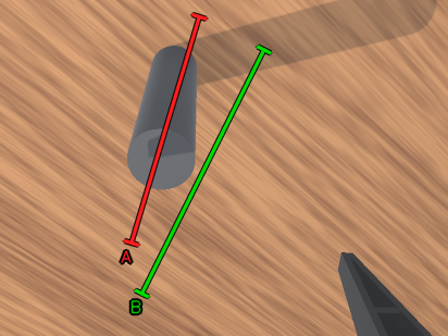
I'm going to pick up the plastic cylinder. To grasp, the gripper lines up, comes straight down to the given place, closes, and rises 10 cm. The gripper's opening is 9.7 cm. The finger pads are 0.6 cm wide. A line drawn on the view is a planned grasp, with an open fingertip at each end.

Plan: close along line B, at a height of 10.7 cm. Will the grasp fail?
Yes.
